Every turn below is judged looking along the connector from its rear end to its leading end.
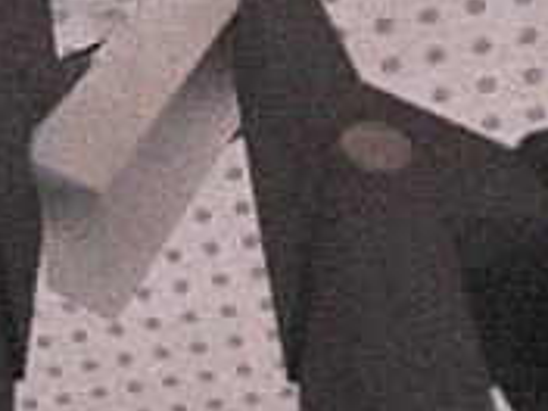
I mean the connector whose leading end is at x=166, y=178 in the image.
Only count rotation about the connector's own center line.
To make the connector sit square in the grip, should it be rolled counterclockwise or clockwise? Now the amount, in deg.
Counterclockwise, 30 degrees
